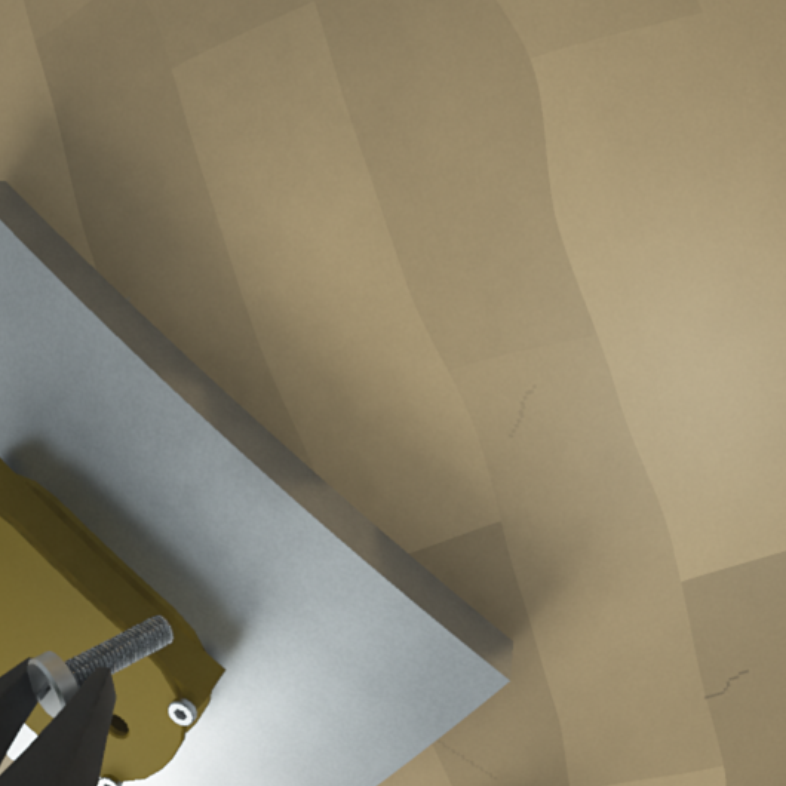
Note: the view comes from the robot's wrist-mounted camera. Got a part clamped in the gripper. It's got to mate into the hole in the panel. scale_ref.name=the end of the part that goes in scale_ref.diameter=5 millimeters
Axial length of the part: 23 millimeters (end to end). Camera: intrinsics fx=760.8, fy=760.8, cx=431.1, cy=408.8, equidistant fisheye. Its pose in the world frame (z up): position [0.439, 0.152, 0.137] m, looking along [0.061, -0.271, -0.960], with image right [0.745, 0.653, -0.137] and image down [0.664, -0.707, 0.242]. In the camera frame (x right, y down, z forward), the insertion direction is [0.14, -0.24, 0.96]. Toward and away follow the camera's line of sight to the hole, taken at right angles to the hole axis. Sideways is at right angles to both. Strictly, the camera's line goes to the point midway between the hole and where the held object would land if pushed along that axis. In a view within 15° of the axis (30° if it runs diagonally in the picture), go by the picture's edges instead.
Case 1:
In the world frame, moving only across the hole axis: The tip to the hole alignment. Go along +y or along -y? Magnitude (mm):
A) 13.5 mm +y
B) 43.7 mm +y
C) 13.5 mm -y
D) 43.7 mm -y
D
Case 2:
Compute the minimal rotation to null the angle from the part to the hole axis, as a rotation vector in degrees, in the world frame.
[-16, 18, 0]
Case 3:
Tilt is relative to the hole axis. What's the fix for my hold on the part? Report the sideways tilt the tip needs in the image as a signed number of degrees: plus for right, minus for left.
-18°
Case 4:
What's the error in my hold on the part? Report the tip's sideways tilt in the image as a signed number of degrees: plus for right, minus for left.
18°
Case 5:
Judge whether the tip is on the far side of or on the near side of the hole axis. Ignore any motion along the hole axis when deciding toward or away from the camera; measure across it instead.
near side
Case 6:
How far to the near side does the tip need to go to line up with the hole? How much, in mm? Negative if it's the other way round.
-43.8
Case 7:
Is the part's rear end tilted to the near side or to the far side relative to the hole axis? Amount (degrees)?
16 deg to the far side
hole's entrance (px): (115, 726)
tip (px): (163, 629)
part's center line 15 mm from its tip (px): (87, 668)
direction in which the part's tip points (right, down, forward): [0.52, -0.21, 0.83]
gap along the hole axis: 15.5 mm
